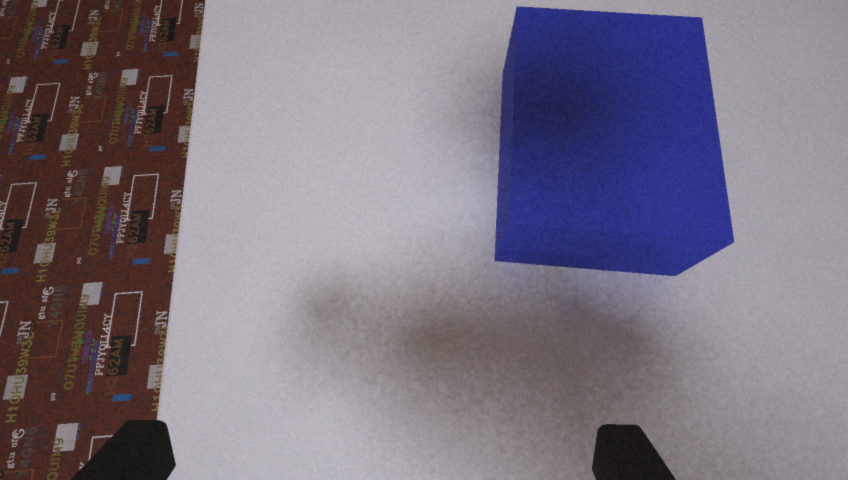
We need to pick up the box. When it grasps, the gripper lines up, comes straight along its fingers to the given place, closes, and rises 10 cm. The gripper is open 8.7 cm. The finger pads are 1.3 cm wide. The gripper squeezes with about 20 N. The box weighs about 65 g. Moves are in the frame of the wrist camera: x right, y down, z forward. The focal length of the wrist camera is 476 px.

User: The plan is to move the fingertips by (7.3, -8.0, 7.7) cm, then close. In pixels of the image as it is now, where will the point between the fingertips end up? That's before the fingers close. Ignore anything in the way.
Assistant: (597, 138)

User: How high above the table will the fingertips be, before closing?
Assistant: 3.2 cm

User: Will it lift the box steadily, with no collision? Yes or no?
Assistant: Yes

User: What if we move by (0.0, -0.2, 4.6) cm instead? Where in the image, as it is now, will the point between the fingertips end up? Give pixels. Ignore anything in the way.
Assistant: (395, 374)
